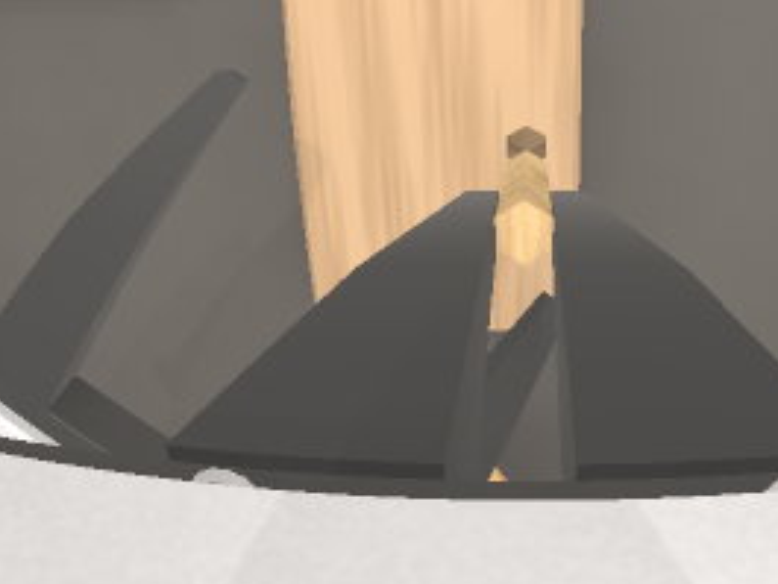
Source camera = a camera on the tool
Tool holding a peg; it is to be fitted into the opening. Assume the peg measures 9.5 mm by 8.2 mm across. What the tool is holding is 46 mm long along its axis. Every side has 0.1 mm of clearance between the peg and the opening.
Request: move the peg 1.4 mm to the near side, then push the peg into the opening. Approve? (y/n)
No. Tilt the peg's rear end 9 degrees to the far side, pivoting on its tip. Then make that move, and guide it straight in.
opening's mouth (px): [526, 147]
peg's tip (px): [526, 173]
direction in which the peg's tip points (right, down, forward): [0.00, -0.23, 0.97]
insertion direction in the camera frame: [0.00, -0.38, 0.92]
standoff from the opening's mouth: 12.8 mm
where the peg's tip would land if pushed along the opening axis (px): [526, 153]
